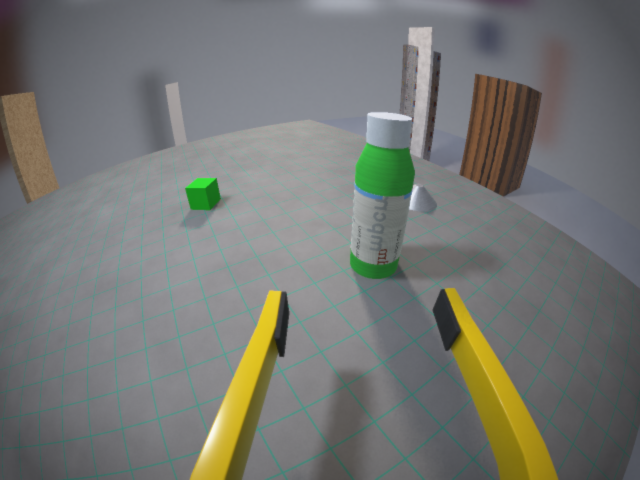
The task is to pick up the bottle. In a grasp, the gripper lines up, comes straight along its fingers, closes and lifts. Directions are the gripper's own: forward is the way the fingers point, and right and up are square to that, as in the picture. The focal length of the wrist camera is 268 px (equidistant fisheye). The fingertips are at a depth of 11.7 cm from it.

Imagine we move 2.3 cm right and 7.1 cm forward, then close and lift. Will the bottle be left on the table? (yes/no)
yes
